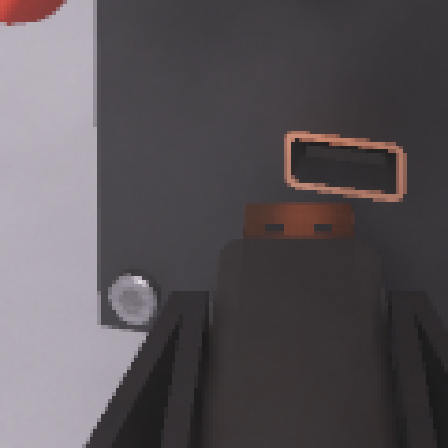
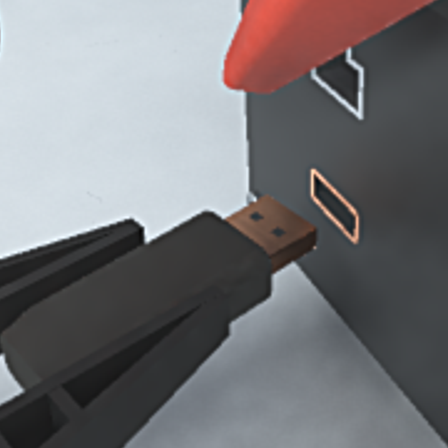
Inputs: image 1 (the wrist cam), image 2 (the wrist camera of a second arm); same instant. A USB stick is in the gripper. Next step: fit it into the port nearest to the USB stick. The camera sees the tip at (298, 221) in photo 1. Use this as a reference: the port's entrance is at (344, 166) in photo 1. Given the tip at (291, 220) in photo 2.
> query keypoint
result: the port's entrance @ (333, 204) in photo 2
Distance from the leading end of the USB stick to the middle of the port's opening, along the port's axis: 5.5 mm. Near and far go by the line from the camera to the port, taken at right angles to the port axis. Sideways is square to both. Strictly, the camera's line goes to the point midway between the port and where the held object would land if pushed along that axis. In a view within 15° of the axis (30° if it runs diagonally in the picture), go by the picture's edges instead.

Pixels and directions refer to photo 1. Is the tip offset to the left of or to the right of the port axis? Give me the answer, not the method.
left
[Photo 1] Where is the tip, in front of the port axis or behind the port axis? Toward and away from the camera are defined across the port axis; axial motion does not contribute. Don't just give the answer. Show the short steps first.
Photo 1: tip at (298, 221), port at (344, 166)
Photo 2: tip at (291, 220), port at (333, 204)
Let g be the gap along the axis, d the offset away from photo 1's camera, and s the offset to the right in photo 1
s ≈ -2.3 mm
In photo 1 it looks 7.3 mm out along the axis: 0.51 g + 0.86 d + 0.01 s = 7.3
In photo 2 it looks 7.4 mm out along the axis: 0.91 g + 0.38 d - 0.16 s = 7.4
Solving: g = 5.5 mm, d = 5.2 mm
So: behind
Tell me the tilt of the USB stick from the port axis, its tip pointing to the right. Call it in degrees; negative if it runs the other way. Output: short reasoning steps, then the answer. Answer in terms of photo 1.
Tip at (298, 221)
30 mm back along its center line: (298, 405)
If it were straight, that would be at (215, 410)
The difference has a component of 75.2 px to the right
At about 11.63 px/mm, that's 75.2 / 11.63 = 6.5 mm
Its tail end leans asin(6.5 / 30) = 13° that way, so its tip points to the left
So: -13
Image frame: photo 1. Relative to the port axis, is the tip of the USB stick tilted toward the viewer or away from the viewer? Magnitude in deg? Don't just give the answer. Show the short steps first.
Tip at (298, 221)
30 mm back along its center line: (298, 405)
If it were straight, that would be at (215, 410)
The difference has a component of 39.2 px toward the viewer
At about 10.17 px/mm, that's 39.2 / 10.17 = 3.9 mm
Its tail end leans asin(3.9 / 30) = 7° that way, so its tip points away from the viewer
So: away, 7 degrees
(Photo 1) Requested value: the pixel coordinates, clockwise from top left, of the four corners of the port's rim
(291, 137), (398, 151), (398, 195), (291, 180)
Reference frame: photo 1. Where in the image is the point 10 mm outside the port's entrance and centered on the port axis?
(324, 214)
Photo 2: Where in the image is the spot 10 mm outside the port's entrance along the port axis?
(280, 225)
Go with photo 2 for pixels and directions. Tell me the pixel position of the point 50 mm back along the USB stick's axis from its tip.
(38, 371)
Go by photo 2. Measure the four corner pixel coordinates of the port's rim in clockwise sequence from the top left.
(313, 171), (356, 215), (355, 239), (313, 195)
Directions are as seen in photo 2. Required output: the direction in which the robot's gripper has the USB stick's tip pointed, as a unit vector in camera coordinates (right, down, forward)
[0.79, -0.38, 0.47]
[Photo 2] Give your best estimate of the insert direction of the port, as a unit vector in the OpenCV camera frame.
[0.92, -0.30, 0.27]
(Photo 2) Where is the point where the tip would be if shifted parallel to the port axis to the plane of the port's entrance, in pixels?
(320, 209)
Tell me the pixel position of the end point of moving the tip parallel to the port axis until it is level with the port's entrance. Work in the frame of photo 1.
(310, 195)
